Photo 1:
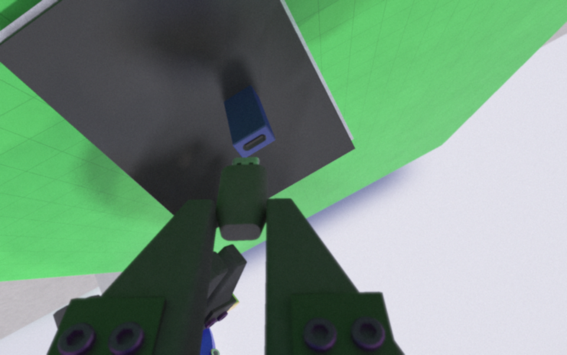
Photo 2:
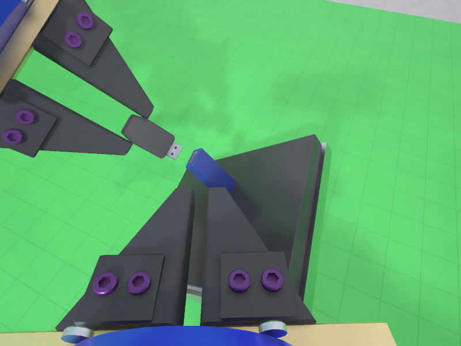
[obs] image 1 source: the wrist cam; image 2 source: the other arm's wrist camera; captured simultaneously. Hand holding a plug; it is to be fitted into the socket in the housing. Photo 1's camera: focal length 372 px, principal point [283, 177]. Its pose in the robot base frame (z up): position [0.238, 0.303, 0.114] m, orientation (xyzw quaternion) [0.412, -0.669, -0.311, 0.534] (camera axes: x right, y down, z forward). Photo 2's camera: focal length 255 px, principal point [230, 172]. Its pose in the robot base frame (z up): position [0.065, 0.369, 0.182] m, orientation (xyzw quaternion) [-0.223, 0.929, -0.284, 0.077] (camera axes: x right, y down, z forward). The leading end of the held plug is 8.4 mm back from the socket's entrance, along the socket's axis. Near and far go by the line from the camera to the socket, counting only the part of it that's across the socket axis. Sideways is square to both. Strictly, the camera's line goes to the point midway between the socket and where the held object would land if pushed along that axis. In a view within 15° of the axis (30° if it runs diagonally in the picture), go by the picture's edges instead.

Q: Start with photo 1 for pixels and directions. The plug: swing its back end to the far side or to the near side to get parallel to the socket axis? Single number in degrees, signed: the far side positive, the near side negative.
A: -2
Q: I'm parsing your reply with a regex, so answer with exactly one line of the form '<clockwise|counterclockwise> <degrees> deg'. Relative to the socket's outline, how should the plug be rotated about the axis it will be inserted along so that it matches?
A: counterclockwise 26 deg
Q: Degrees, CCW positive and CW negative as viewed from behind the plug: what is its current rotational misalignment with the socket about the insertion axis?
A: -26°
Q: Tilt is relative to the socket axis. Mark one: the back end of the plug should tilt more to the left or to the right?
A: right
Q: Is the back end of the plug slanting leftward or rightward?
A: It slants leftward.
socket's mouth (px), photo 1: [254, 142]
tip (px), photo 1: [246, 160]
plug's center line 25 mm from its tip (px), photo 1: [241, 220]
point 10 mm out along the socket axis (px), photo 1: [259, 159]
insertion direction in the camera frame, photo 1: [-0.22, -0.59, 0.78]
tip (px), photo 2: [178, 153]
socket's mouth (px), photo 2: [193, 157]
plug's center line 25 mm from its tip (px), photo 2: [135, 128]
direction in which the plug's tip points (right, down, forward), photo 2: [0.67, 0.42, 0.62]
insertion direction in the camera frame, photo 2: [0.60, 0.59, 0.54]
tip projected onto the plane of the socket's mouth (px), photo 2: [189, 163]
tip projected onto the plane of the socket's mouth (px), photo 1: [242, 145]
